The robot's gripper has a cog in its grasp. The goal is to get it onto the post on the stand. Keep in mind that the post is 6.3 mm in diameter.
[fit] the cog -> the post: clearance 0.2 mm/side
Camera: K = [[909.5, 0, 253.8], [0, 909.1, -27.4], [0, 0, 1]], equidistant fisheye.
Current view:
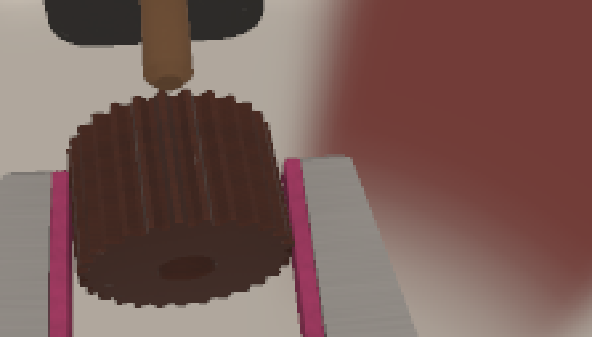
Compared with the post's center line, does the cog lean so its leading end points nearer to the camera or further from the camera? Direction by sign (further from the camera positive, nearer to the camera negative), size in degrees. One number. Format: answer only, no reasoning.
0
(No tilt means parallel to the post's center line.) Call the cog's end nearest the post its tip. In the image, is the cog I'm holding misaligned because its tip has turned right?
No
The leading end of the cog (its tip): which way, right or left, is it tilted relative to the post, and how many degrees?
Left, 3°
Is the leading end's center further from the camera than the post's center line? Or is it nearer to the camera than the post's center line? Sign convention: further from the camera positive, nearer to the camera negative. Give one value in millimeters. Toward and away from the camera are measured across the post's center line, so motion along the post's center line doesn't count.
-0.7
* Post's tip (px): [168, 83]
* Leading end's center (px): [169, 146]
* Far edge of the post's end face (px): [169, 91]
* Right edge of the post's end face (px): [182, 82]
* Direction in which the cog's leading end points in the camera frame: [-0.17, -0.75, 0.64]
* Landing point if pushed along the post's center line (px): [164, 80]
